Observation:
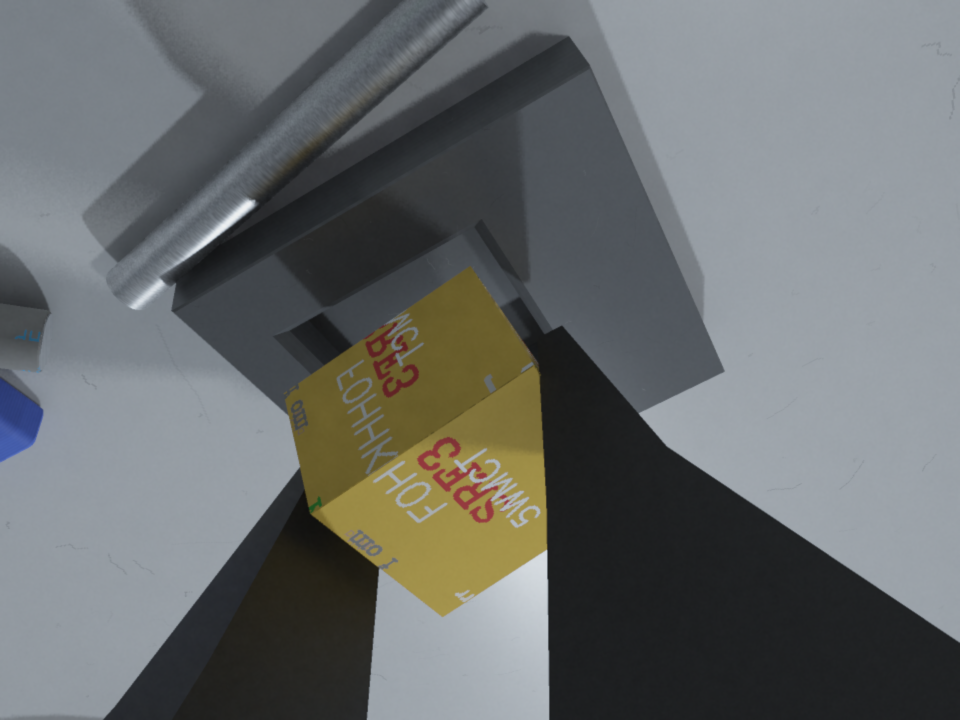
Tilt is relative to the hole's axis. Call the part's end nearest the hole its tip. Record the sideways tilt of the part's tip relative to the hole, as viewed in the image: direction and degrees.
Left, 9°

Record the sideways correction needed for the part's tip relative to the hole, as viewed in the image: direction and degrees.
Right, 9°

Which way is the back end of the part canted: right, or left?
It's canted right.

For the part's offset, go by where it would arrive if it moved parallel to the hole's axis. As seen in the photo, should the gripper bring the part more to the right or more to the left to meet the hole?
It should bring it more to the right.

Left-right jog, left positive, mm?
-1.7 mm

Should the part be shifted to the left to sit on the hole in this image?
No

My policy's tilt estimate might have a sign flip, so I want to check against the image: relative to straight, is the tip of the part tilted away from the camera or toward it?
The tip is tilted away from the camera.

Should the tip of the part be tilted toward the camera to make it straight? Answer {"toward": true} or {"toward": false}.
{"toward": true}

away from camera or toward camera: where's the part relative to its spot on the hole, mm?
toward camera, 4.6 mm

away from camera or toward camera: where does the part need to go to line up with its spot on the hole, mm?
away from camera, 4.6 mm
